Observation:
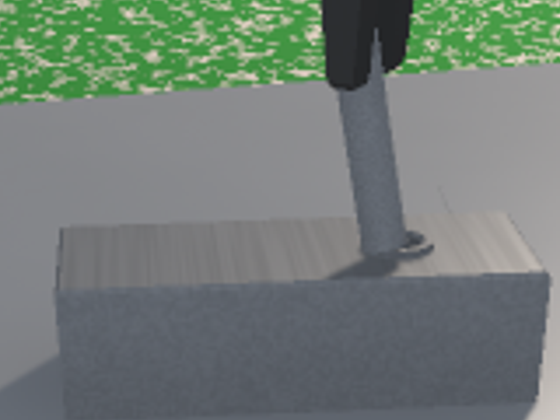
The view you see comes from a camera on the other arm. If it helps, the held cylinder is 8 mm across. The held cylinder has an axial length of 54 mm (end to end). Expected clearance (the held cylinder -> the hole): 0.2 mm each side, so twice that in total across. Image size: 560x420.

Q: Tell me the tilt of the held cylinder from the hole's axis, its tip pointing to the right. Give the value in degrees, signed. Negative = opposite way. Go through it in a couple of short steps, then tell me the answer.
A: Tip at (384, 246)
20 mm back along its center line: (366, 128)
If it were straight, that would be at (389, 128)
The difference has a component of 23.1 px to the left
At about 5.98 px/mm, that's 23.1 / 5.98 = 3.9 mm
Its back end leans asin(3.9 / 20) = 11° that way, so its tip points to the right
=> 11
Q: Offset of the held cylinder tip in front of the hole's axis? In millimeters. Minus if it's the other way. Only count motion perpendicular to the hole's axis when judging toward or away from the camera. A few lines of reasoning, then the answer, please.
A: Tip at (384, 246), hole at (398, 238)
Gap along the axis ≈ 1.0 mm
Pushed straight in, it lands at (384, 251)
Its miss has a component of 13.0 px toward the viewer
Scale that way ≈ 1.93 px/mm
Offset = 13.0 / 1.93 = 6.7 mm
=> 6.7
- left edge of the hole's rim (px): (374, 238)
